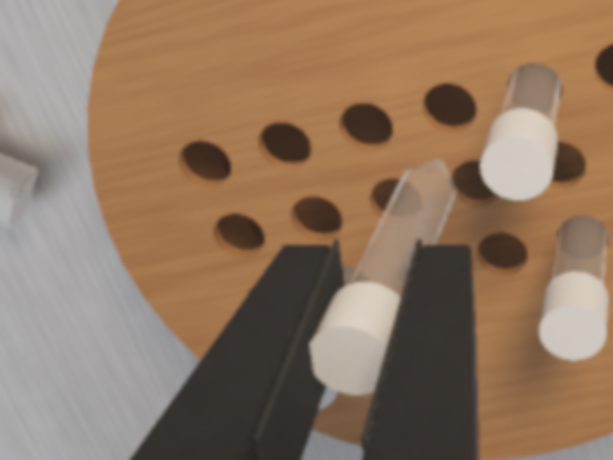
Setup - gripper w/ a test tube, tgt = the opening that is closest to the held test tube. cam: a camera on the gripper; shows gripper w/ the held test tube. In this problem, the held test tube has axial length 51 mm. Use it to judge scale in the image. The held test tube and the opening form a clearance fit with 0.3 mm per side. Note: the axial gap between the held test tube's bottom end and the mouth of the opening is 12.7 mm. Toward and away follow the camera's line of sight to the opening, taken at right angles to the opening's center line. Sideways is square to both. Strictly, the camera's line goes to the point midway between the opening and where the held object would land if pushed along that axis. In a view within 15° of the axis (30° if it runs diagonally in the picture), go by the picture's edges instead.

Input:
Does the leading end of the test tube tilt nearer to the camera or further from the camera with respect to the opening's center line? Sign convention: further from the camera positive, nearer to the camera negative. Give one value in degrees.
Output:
-1
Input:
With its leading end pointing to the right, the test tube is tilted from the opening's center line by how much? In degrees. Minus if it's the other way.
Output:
+2
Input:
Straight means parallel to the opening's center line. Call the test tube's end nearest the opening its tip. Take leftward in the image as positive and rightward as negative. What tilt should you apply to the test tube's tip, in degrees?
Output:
2°
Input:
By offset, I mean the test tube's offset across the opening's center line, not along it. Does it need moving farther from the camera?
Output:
No.
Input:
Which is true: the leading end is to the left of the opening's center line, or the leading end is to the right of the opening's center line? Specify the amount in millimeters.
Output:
1.5 mm right
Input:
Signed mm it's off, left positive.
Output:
-1.5 mm
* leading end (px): [438, 165]
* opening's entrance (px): [449, 108]
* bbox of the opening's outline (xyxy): [422, 83, 476, 132]
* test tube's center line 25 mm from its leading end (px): [401, 248]
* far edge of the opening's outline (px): [441, 130]
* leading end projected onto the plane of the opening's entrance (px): [450, 130]
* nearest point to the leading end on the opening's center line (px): [436, 141]
